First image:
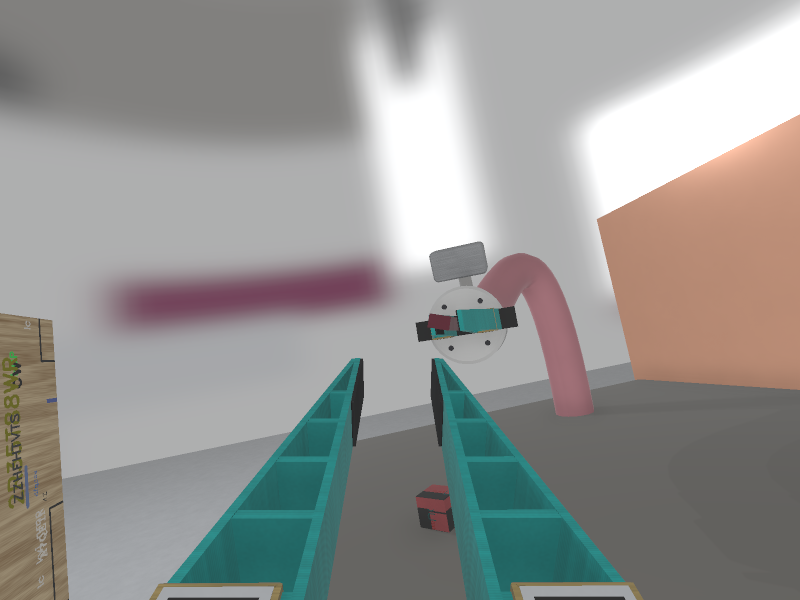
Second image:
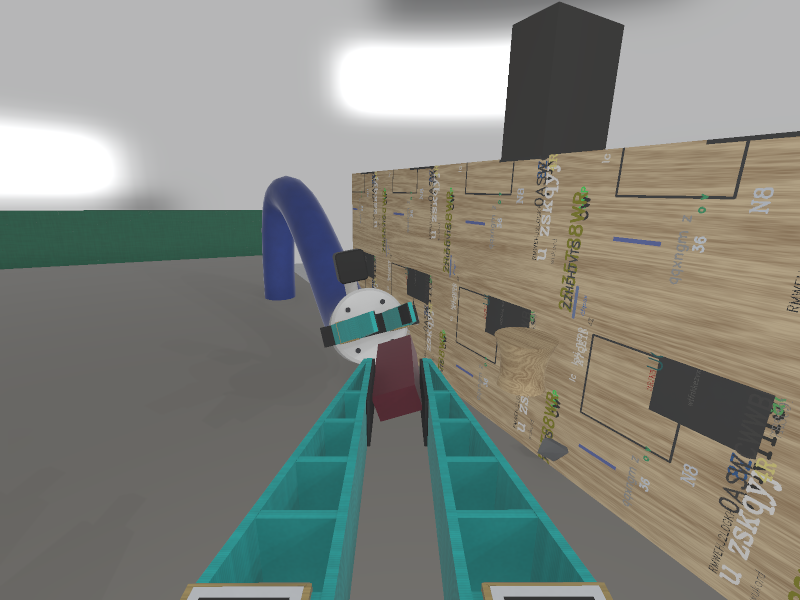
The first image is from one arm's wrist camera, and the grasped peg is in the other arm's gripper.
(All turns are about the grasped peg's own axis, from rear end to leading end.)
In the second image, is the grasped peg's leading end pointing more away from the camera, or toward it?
Away
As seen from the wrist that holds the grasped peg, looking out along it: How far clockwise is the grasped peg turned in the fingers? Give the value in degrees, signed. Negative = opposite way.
-18
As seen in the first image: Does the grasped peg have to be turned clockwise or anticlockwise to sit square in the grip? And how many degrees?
Anticlockwise, 18 deg
